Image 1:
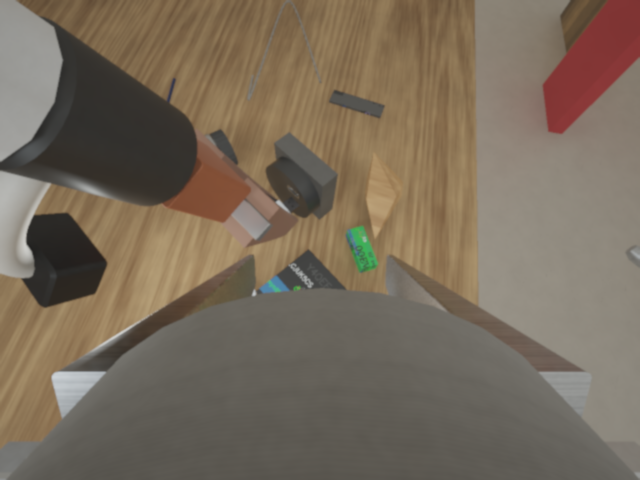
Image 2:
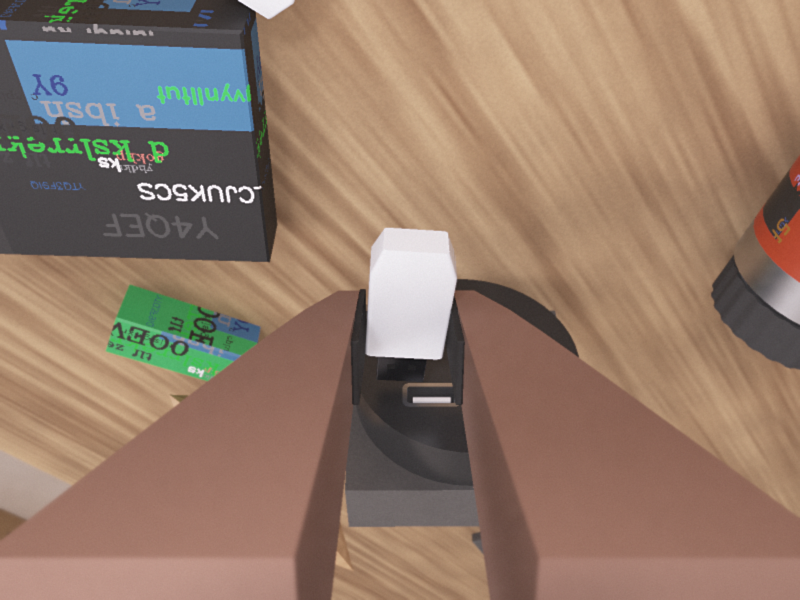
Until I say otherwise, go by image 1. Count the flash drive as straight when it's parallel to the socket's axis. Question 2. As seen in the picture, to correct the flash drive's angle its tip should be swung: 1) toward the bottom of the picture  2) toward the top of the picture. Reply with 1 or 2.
2

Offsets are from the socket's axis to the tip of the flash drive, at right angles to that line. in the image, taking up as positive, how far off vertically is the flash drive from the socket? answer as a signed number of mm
-8.7 mm

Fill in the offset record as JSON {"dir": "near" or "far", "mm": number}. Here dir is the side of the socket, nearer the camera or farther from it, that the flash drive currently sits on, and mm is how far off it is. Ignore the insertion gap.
{"dir": "near", "mm": 0.7}
